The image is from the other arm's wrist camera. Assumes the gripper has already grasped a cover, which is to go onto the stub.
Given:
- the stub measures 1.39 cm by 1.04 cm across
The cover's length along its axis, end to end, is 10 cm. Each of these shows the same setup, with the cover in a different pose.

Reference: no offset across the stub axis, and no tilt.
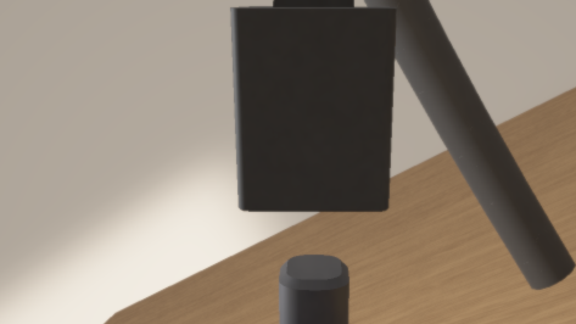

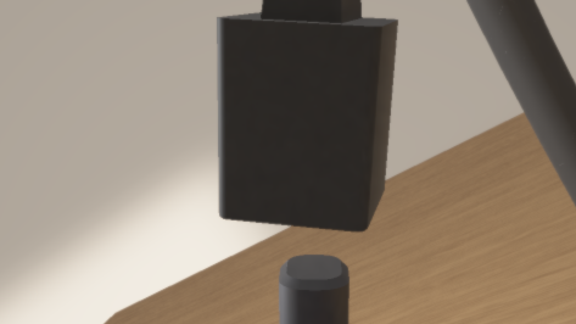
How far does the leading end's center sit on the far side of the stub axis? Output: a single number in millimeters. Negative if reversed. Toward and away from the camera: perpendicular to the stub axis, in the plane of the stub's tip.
-1.6
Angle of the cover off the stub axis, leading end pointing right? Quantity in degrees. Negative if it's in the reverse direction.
-2
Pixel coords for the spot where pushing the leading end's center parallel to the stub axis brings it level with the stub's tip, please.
[307, 270]

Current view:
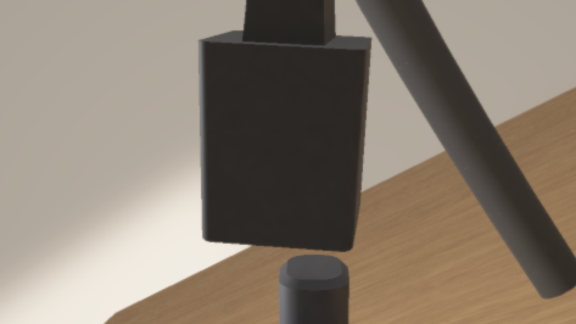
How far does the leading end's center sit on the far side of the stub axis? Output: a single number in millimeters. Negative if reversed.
-2.7
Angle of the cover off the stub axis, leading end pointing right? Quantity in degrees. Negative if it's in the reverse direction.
-2
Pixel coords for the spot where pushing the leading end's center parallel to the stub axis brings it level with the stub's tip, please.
[288, 272]

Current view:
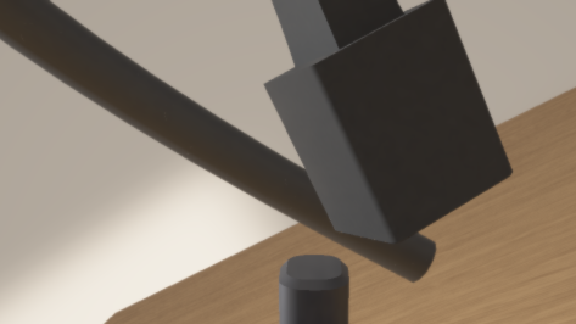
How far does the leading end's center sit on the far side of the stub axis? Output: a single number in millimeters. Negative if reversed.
1.1
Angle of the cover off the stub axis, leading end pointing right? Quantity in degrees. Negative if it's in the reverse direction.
26
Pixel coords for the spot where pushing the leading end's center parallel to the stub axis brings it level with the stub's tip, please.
[414, 266]

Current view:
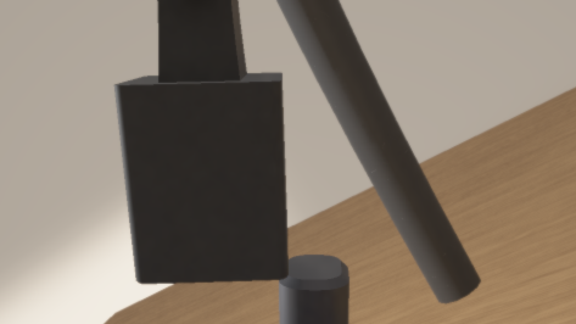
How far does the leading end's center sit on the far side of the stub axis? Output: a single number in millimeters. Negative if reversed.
-3.7
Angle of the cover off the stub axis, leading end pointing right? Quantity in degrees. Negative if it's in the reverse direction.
1
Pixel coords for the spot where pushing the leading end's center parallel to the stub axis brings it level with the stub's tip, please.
[219, 276]

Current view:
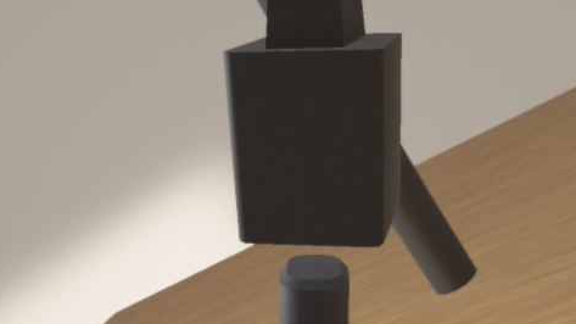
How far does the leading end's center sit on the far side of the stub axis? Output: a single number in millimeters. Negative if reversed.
0.0
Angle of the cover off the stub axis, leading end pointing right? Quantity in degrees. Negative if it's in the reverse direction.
2
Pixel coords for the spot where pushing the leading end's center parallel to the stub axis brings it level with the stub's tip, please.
[324, 266]

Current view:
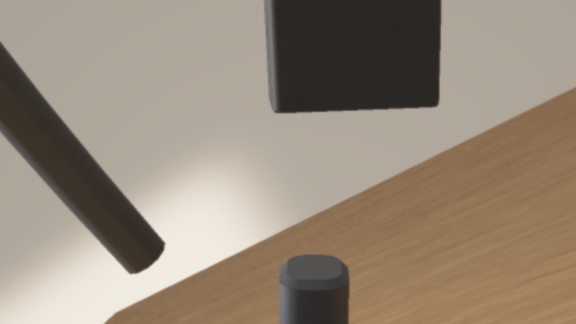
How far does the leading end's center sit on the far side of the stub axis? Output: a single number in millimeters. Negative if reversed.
-5.1
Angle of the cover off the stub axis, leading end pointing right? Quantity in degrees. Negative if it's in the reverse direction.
2
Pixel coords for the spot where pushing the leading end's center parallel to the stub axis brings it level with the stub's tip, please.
[343, 278]

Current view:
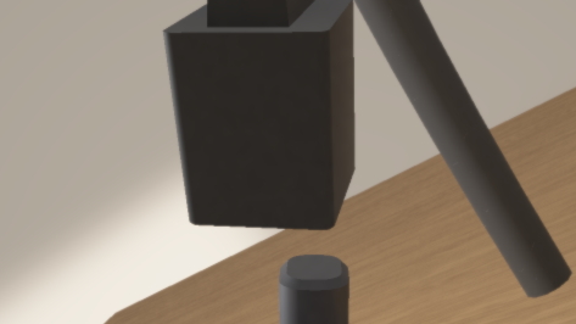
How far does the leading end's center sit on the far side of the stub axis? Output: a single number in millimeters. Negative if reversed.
-0.2
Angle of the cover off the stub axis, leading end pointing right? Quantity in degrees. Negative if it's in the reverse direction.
2
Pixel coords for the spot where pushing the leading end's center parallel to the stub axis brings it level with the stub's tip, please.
[279, 267]
